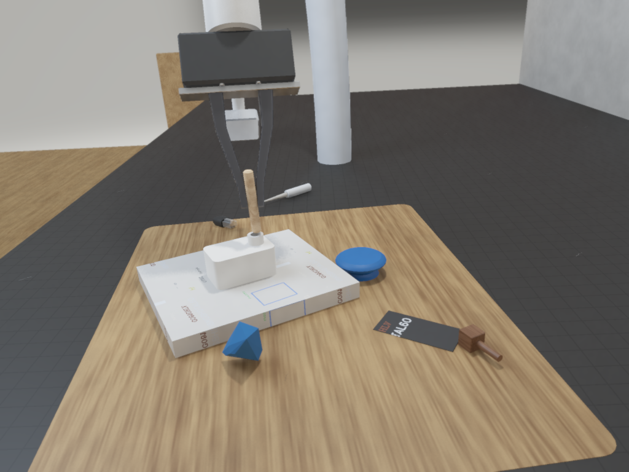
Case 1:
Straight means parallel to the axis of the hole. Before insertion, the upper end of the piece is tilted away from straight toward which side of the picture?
Left

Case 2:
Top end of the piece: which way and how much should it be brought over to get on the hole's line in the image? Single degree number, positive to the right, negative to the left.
2.3°

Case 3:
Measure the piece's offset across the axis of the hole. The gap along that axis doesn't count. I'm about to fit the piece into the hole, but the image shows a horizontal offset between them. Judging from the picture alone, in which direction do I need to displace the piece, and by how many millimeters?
Left, 1.7 mm.
